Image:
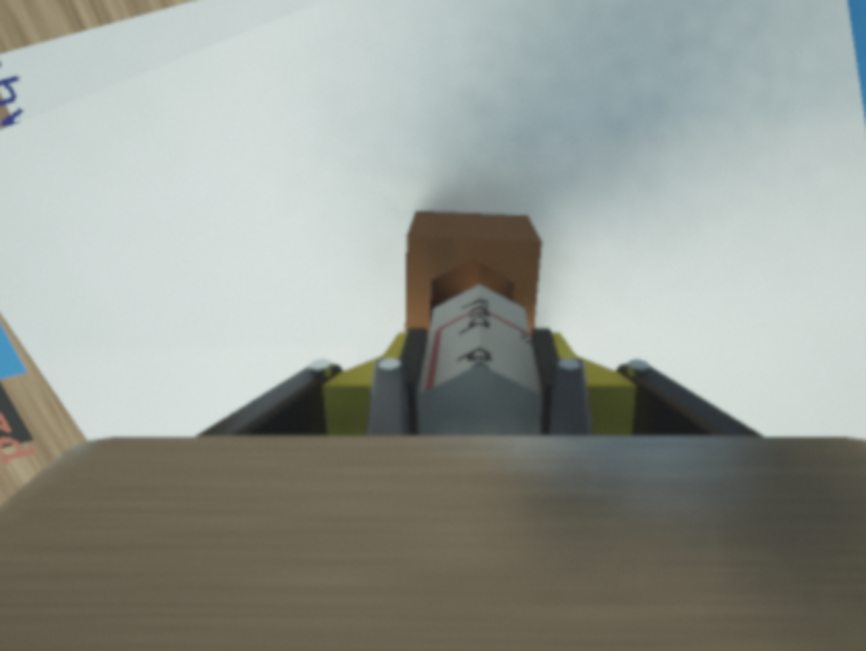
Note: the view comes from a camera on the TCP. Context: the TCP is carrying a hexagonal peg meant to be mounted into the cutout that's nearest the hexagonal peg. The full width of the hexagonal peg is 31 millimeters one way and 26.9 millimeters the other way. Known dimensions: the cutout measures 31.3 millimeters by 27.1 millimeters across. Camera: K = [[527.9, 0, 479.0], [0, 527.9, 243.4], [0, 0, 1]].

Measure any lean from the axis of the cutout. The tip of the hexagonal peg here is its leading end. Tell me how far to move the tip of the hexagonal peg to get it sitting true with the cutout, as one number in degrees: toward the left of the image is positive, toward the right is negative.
2°
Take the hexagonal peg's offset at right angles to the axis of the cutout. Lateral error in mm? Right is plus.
1.7 mm
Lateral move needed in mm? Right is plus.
-1.7 mm
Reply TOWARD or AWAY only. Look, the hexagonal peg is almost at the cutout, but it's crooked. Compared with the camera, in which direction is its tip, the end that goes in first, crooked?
TOWARD
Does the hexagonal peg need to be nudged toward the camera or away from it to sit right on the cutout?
Toward it
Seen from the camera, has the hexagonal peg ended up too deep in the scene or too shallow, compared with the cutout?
Too deep
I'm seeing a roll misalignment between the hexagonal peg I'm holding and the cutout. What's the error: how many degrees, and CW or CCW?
3° CCW
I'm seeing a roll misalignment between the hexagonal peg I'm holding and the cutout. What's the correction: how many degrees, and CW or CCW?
3° CW
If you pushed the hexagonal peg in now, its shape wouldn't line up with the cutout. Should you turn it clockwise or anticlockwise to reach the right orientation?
Turn it clockwise.
